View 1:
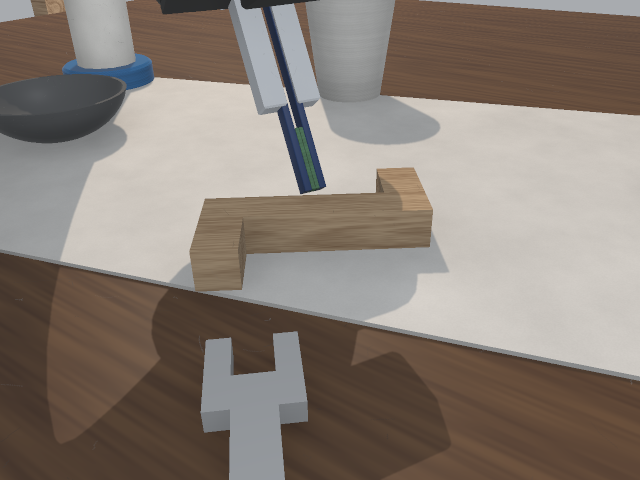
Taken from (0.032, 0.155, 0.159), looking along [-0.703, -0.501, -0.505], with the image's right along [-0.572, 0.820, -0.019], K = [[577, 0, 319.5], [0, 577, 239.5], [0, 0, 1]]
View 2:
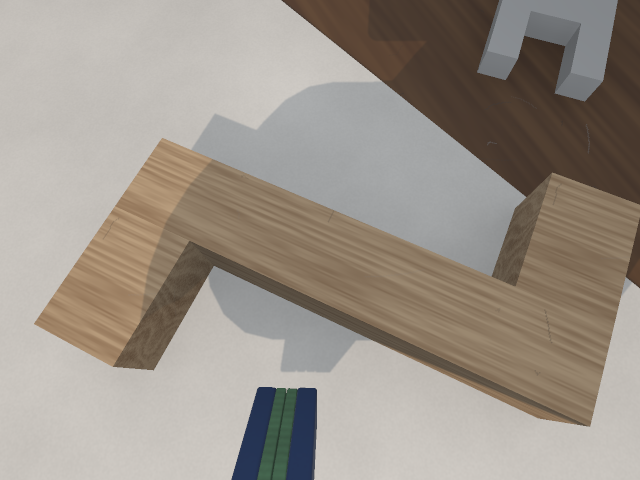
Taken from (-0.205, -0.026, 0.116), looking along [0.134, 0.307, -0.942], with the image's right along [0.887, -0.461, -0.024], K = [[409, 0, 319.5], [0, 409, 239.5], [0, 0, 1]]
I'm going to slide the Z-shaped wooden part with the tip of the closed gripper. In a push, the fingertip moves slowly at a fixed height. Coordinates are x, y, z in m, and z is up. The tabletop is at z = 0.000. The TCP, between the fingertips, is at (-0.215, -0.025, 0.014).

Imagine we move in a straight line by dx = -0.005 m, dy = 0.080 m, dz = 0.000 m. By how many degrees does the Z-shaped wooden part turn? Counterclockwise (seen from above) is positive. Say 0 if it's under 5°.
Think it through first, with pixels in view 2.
The push goes from (287, 404) to (151, 152).
In view 2, it goes mostly up.
The center of mass is at (345, 274).
The push's line passes left of the center of mass.
Pushing up, left of the center of mass, turns it clockwise.
Answer: -25

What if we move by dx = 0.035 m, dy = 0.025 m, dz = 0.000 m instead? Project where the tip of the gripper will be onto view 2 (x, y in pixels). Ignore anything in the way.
(365, 248)

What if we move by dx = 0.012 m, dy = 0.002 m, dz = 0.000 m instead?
(329, 372)

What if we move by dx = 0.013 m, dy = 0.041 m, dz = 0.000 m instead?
(264, 232)
